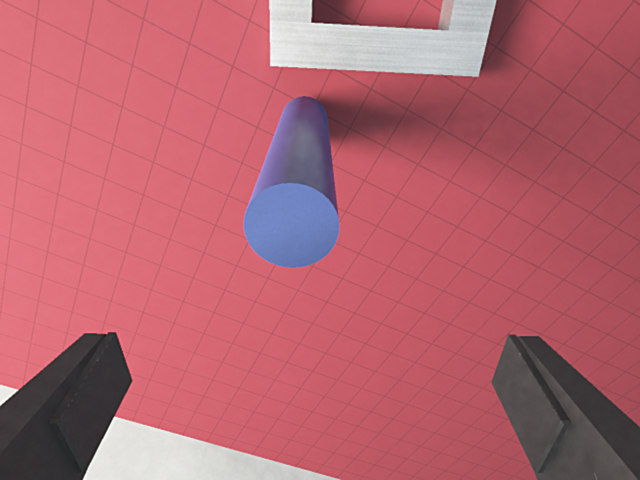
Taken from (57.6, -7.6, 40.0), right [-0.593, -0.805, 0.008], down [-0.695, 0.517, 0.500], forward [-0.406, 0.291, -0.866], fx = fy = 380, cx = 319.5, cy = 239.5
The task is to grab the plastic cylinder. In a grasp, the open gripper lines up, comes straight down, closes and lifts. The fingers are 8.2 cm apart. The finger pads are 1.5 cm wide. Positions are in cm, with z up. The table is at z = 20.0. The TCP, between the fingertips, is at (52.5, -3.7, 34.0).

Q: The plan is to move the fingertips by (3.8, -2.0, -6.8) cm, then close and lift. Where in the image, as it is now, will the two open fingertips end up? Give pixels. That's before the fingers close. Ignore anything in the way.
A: (163, 97) and (421, 101)

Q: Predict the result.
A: It slips out as the fingers close.
